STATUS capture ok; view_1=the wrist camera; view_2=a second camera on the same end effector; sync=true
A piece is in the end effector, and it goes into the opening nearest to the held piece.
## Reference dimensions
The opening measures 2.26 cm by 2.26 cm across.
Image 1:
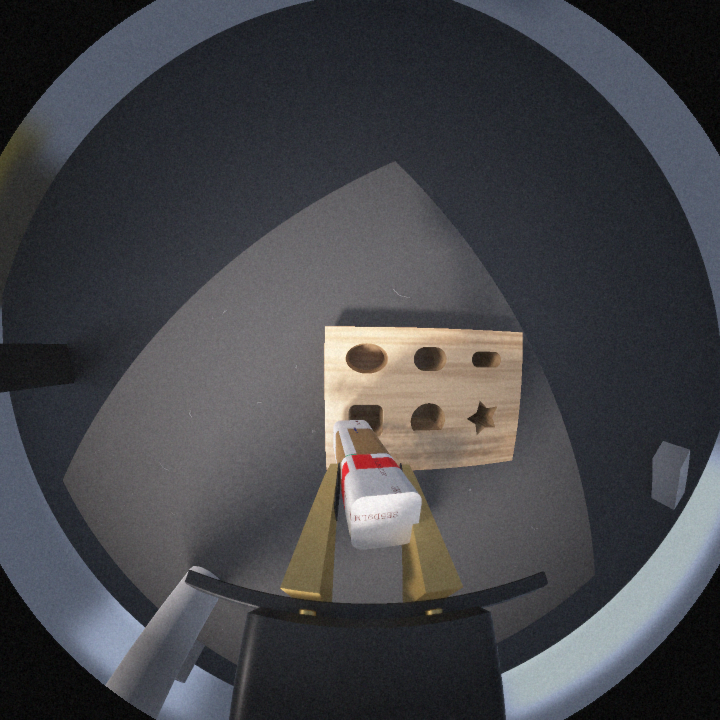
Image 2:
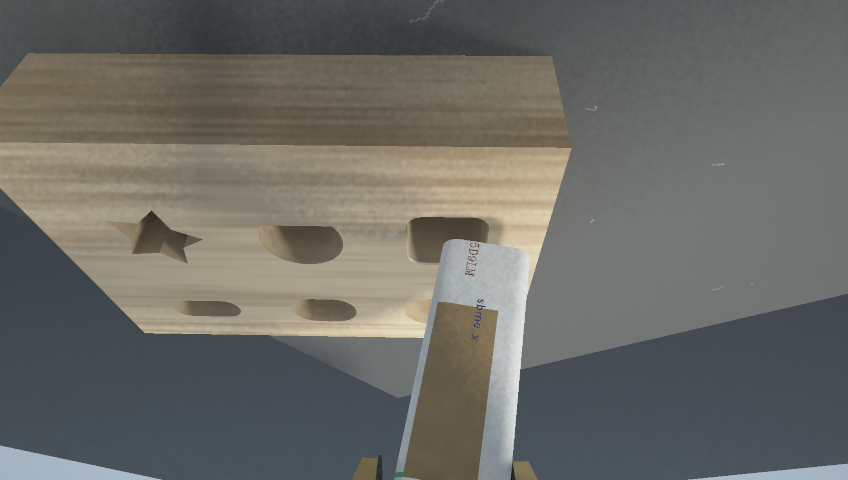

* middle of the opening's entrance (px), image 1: (366, 421)
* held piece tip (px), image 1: (351, 436)
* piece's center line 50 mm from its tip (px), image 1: (364, 471)
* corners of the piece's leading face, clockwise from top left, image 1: (333, 420), (368, 419), (367, 452), (333, 453)
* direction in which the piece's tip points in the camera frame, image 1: [-0.16, -0.03, 0.99]
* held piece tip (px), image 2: (483, 267)
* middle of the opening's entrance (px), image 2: (446, 242)
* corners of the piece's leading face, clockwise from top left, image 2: (443, 236), (532, 250), (518, 295), (441, 282)
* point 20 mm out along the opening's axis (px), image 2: (446, 302)
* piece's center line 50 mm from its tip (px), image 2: (453, 464)
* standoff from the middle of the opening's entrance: 0.0132 m
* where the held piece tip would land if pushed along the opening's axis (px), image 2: (481, 228)
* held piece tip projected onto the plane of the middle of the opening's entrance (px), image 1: (352, 430)

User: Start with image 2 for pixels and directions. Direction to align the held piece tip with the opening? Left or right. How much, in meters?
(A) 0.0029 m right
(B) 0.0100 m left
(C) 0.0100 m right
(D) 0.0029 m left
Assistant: B

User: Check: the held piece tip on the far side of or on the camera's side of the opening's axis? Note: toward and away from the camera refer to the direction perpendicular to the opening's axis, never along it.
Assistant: camera's side

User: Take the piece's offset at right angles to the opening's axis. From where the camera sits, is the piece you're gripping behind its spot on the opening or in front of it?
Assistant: In front

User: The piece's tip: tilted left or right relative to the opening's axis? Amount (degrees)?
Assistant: right, 10°

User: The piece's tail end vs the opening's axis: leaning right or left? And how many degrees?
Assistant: left, 10°

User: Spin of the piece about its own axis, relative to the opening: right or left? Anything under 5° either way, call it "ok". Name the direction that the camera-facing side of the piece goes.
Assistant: ok

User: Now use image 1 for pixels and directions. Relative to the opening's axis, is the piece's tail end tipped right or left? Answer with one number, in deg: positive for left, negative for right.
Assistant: -10
